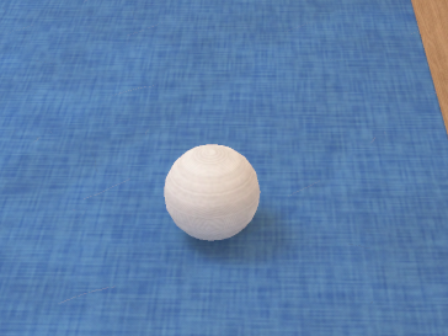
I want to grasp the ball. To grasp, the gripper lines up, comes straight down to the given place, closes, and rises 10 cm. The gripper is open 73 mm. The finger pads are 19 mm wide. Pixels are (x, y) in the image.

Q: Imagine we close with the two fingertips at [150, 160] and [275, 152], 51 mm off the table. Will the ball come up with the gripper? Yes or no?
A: No
